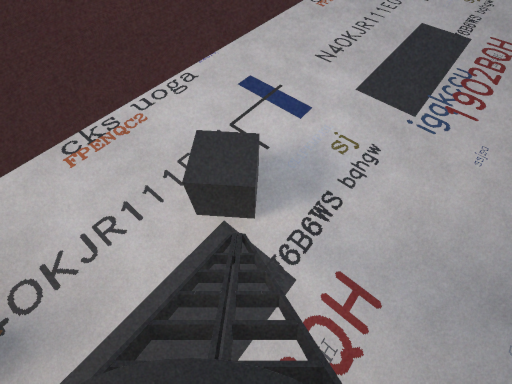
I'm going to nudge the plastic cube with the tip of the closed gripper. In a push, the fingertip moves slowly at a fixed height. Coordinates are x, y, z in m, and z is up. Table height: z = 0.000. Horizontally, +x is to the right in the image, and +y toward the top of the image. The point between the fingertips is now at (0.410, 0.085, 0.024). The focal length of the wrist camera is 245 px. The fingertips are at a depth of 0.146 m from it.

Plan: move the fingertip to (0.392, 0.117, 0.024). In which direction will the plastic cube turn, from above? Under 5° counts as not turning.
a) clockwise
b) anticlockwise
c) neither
a
